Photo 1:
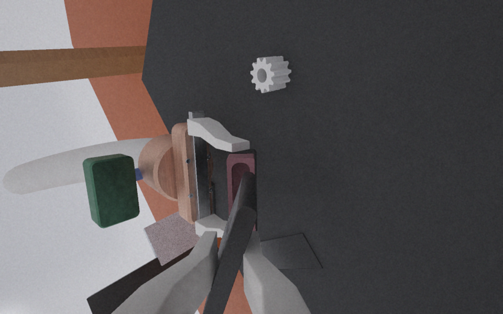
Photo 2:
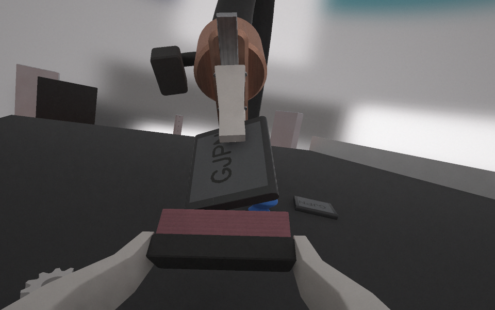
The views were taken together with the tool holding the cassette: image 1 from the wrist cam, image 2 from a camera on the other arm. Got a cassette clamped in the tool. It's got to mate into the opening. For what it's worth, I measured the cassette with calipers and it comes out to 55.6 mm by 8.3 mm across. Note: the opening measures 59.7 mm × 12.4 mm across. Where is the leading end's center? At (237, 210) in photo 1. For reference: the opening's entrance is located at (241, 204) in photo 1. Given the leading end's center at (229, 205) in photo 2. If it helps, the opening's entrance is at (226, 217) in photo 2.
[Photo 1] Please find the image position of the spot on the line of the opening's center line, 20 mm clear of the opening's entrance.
(239, 218)

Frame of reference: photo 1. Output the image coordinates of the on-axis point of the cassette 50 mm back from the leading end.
(231, 252)

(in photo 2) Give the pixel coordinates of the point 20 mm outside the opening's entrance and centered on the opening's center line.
(229, 186)

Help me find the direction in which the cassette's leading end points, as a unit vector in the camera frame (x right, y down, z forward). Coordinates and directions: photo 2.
[0.05, 0.76, -0.65]

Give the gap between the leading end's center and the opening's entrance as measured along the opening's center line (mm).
6 mm

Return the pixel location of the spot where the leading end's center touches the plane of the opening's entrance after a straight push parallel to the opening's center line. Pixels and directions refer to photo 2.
(229, 216)

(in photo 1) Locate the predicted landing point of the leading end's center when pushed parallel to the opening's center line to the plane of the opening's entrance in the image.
(238, 206)

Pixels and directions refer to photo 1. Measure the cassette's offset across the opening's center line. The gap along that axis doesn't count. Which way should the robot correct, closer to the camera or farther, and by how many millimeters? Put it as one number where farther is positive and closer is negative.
-2 mm

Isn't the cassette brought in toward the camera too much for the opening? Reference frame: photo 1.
No

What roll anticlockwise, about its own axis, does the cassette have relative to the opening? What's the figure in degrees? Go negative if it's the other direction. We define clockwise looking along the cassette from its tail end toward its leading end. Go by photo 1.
-19

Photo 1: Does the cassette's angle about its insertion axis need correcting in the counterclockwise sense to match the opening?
Yes.

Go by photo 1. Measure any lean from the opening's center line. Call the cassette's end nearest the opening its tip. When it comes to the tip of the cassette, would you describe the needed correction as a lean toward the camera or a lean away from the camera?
Toward

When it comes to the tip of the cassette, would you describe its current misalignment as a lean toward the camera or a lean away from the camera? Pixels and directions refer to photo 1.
Away

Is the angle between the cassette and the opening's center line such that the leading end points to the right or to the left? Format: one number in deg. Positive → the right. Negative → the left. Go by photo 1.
0

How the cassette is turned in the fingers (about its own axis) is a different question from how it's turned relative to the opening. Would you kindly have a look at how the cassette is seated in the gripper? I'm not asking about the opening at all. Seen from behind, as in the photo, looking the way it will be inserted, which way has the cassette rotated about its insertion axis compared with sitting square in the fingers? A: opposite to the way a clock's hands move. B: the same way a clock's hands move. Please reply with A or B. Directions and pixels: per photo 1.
B

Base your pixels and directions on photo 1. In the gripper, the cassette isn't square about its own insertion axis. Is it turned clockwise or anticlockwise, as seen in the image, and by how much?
clockwise, 19°

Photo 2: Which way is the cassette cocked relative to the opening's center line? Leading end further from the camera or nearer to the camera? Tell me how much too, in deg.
nearer, 1°

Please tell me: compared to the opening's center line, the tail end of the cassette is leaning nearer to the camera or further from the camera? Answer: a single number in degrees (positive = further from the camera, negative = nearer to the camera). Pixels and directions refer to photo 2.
1
